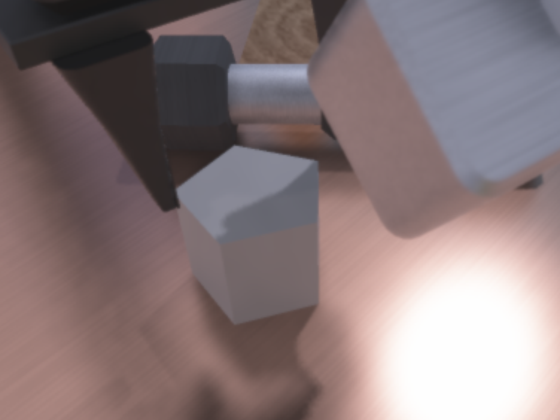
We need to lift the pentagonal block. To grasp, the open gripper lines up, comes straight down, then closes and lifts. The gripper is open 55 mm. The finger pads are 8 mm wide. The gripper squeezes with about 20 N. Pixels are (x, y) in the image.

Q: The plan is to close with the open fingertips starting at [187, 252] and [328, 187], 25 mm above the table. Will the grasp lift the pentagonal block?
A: Yes.
